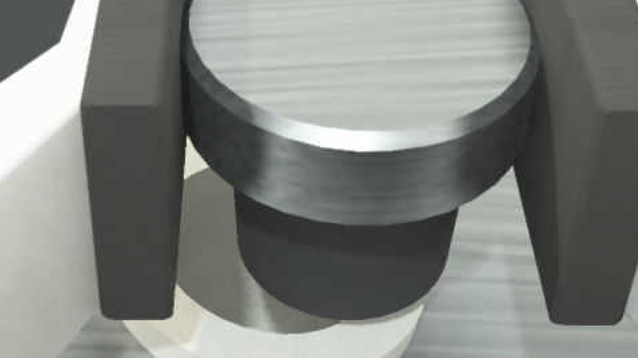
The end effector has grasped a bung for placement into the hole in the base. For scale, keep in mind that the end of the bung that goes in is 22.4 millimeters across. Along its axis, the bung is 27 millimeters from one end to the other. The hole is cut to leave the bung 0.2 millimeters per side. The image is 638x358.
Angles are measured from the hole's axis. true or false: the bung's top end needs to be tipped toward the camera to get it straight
false
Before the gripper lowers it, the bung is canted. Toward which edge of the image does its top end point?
Left
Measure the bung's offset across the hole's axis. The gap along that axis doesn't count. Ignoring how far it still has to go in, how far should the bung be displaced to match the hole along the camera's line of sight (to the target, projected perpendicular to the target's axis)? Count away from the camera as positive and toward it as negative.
-1.8 mm
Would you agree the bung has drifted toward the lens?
No
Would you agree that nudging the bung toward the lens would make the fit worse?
No
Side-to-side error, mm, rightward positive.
6.8 mm
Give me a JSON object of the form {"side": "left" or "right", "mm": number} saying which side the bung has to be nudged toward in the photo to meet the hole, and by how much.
{"side": "left", "mm": 6.8}
